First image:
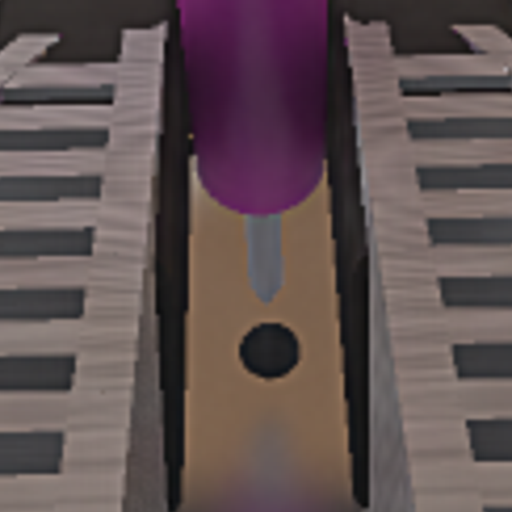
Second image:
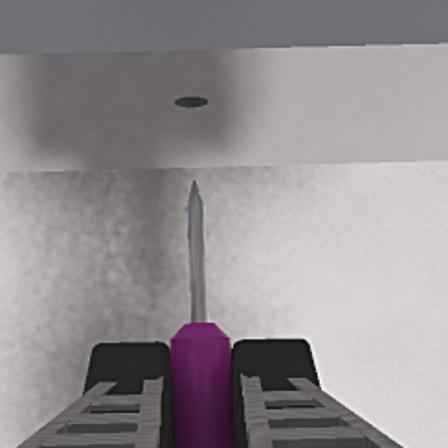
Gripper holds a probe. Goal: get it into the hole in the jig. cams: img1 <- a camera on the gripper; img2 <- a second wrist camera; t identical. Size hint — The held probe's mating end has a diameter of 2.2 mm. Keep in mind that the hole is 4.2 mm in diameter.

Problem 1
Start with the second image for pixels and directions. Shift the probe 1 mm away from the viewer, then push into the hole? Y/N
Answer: Yes. It's already straight, so go ahead.
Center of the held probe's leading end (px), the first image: (266, 302)
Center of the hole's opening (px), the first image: (269, 350)
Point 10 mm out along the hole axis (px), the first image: (268, 287)
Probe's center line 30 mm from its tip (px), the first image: (256, 57)
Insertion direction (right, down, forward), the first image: [0.01, 0.52, 0.85]
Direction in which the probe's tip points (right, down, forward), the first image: [0.01, 0.52, 0.85]
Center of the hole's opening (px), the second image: (191, 102)
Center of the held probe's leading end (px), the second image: (194, 180)
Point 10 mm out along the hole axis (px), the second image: (193, 183)
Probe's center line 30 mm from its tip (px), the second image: (203, 426)
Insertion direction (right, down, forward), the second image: [-0.03, -1.00, -0.01]
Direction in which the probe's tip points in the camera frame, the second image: [-0.04, -1.00, -0.01]
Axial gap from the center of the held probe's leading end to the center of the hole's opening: 10 mm
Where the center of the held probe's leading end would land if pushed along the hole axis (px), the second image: (192, 99)
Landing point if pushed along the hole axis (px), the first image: (268, 363)
